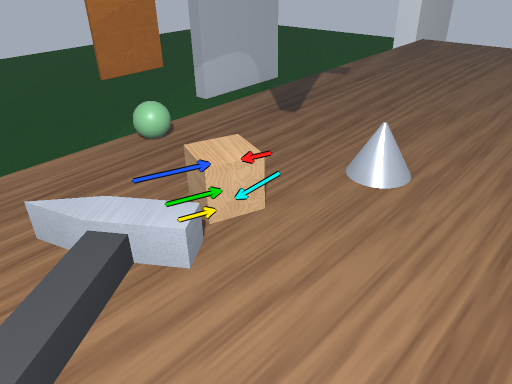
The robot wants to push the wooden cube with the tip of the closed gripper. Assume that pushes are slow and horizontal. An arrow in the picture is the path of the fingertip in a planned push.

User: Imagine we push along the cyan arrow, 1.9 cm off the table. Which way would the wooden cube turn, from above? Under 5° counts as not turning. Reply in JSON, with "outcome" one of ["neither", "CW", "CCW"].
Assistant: {"outcome": "CW"}
